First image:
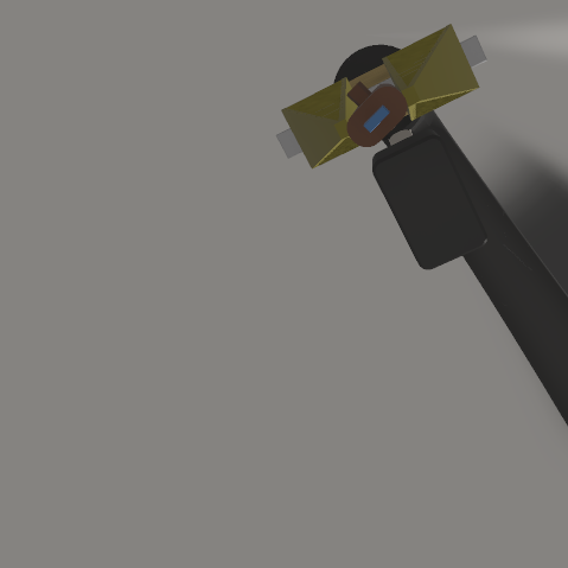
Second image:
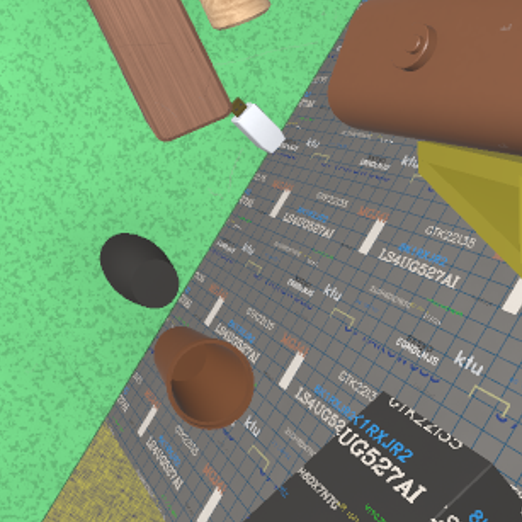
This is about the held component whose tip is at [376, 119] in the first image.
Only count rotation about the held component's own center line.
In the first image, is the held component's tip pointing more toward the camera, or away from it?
toward

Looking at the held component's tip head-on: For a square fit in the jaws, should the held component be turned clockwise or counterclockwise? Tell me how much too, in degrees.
clockwise, 19°

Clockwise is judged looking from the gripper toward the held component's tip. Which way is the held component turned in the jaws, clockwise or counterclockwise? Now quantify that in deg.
clockwise, 19°
